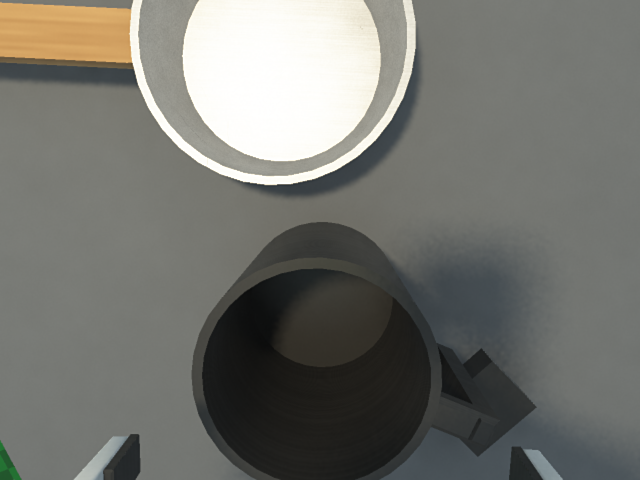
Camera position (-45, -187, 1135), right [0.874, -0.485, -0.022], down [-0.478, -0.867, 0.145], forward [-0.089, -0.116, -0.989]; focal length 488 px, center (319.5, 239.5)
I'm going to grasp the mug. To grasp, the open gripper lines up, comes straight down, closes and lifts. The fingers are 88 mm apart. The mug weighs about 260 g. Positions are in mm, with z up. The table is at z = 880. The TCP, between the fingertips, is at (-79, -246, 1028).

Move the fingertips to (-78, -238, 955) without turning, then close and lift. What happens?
It's held firmly, and lifts cleanly.
